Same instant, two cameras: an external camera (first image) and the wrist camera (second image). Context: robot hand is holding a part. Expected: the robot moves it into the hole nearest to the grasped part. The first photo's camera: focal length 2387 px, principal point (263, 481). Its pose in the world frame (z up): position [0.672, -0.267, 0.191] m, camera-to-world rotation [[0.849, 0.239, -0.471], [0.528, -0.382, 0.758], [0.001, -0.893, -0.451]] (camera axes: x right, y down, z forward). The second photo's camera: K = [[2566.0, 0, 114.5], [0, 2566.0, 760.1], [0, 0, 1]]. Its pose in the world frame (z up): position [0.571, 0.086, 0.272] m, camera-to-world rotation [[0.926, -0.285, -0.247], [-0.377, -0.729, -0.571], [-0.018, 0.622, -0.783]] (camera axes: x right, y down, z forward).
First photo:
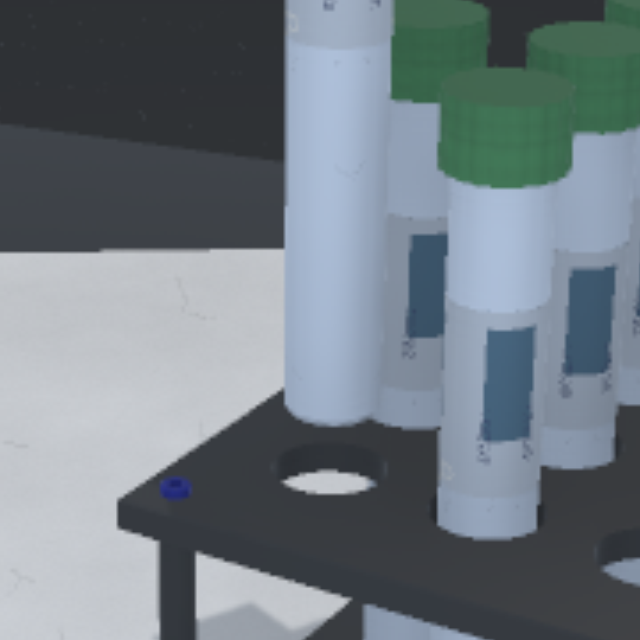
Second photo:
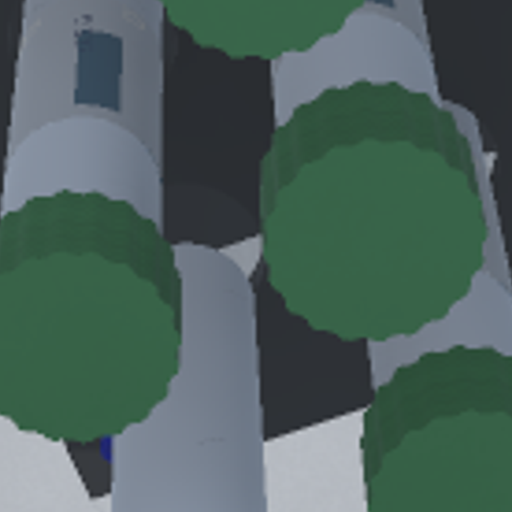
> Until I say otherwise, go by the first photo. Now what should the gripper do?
It's lined up and straight, so slide it straight in.
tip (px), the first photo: (332, 406)
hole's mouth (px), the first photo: (330, 467)
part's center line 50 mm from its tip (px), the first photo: (339, 34)
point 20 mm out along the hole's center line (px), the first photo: (332, 328)
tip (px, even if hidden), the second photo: (185, 300)
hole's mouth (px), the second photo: (184, 258)
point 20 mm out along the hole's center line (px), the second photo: (185, 362)
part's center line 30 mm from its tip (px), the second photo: (188, 473)
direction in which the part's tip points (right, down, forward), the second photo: [0.01, -0.62, 0.78]
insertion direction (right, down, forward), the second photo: [0.02, -0.62, 0.78]
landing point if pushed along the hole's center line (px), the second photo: (184, 256)
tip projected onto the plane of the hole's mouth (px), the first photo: (331, 467)
